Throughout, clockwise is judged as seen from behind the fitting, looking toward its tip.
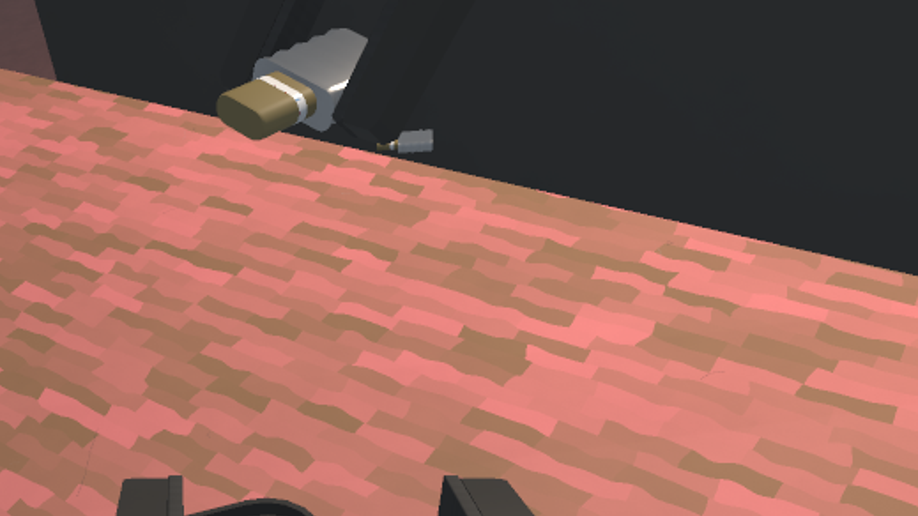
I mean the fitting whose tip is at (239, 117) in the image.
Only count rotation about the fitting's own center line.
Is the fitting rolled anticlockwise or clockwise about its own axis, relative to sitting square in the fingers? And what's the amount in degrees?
Anticlockwise, 11°
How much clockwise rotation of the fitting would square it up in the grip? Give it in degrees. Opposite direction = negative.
11
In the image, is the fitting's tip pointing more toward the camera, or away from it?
Toward
